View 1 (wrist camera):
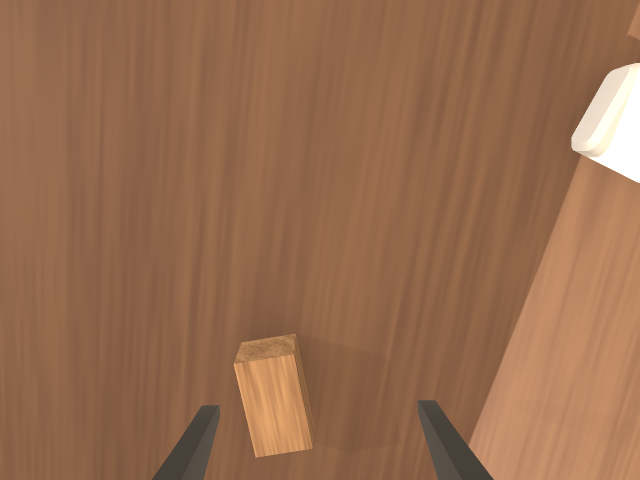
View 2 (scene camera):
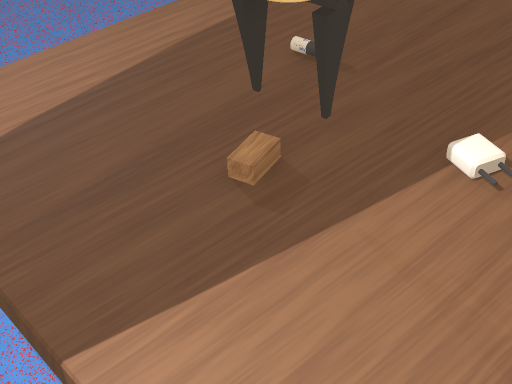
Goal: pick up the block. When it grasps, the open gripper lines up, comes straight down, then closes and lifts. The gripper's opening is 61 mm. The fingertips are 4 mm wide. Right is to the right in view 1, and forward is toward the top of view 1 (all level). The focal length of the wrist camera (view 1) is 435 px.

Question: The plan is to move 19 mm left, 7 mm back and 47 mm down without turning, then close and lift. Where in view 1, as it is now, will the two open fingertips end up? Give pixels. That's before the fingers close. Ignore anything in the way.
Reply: (198, 356) and (344, 353)

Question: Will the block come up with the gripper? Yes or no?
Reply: Yes

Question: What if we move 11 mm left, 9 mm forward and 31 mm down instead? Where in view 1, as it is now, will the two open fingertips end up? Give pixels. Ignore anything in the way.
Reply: (206, 338) and (369, 334)
